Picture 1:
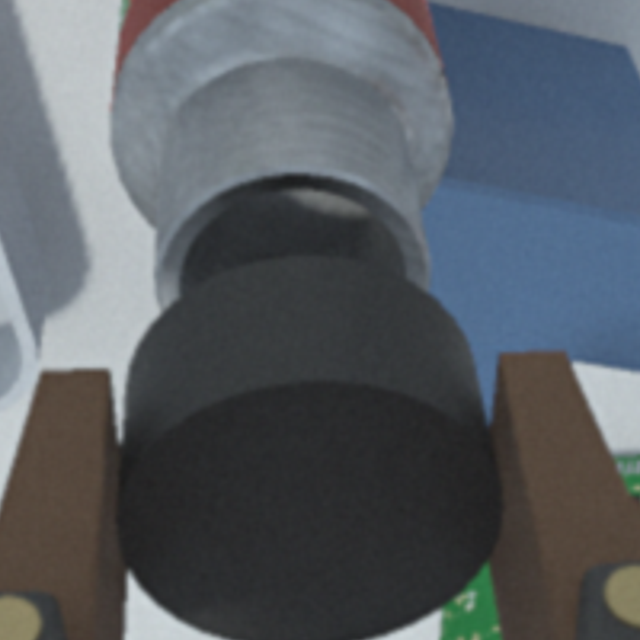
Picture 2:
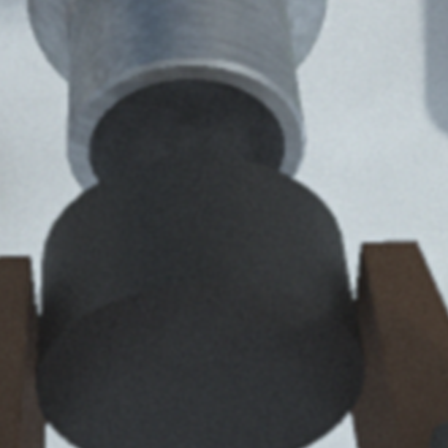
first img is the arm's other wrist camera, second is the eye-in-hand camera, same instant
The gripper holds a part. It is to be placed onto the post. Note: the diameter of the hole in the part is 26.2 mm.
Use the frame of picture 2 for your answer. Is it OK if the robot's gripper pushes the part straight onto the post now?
Yes. It's lined up and straight, so push it straight on.
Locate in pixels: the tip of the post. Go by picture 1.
[293, 284]
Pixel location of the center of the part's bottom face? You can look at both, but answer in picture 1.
[301, 394]
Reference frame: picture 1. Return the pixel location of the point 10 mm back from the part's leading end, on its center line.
[308, 478]
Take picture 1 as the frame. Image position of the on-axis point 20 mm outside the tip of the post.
[304, 433]
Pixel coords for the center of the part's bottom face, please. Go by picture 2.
[193, 261]
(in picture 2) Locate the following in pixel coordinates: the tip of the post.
[187, 152]
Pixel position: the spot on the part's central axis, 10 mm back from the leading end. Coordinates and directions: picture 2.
[198, 343]
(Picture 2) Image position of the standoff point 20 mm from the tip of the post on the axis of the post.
[196, 299]
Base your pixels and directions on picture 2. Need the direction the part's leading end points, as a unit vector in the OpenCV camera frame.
[-0.07, -0.71, 0.71]
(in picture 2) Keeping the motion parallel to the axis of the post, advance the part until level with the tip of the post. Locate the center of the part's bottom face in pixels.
[187, 153]
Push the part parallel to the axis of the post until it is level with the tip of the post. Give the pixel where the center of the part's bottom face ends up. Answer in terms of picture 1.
[293, 283]
